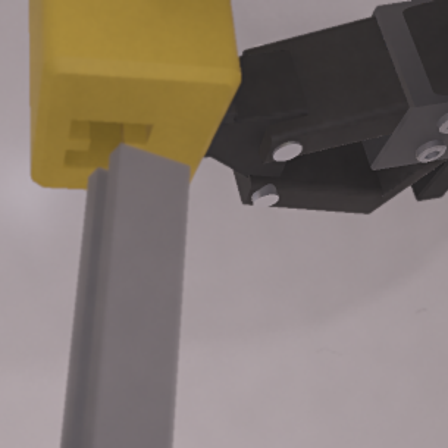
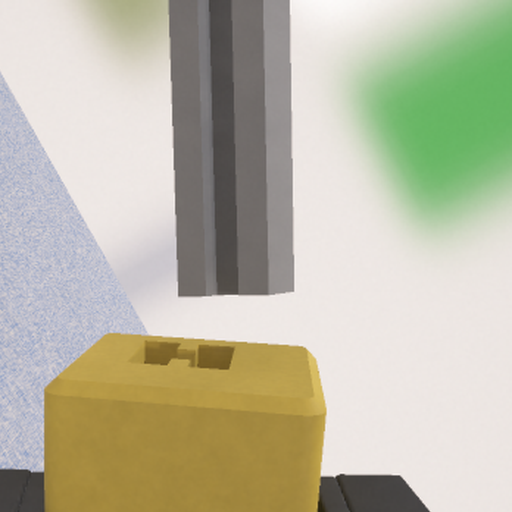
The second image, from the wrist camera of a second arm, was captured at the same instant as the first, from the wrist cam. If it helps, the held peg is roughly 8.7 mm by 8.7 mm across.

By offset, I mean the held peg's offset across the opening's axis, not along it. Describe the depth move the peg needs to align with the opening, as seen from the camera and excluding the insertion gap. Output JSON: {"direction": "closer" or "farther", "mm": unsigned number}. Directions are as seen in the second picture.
{"direction": "farther", "mm": 3}
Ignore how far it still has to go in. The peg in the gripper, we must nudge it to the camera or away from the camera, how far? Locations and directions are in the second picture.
Away from the camera, 3 mm.
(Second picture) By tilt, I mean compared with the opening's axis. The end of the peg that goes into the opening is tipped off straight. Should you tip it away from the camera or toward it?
away
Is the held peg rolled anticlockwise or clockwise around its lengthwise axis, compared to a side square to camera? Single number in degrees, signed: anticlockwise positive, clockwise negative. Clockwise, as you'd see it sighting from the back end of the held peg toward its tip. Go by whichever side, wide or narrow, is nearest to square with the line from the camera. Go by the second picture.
-19
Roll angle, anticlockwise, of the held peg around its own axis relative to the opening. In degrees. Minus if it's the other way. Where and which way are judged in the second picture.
-16
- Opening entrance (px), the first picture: (106, 147)
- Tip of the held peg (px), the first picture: (138, 171)
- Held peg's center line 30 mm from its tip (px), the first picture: (116, 428)
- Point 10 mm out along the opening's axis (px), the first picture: (109, 217)
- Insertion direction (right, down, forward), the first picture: [-0.03, -0.94, 0.33]
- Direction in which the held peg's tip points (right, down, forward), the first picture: [0.10, -0.96, 0.26]
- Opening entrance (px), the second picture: (183, 354)
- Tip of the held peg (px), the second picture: (238, 294)
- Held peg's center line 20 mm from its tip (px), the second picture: (232, 79)
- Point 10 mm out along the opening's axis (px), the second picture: (188, 257)
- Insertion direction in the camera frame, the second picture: [-0.04, 0.97, 0.24]
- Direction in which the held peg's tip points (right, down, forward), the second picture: [0.03, 0.99, 0.11]
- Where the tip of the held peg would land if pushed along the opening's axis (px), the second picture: (233, 364)
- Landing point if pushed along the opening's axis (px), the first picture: (134, 121)
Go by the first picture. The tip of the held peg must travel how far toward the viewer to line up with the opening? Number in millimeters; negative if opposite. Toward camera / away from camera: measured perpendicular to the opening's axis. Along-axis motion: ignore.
-5
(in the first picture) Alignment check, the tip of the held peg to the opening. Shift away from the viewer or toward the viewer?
Away
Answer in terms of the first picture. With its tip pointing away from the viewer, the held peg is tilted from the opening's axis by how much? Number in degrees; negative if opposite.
-4
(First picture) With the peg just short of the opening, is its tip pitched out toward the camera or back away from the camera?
Out toward the camera
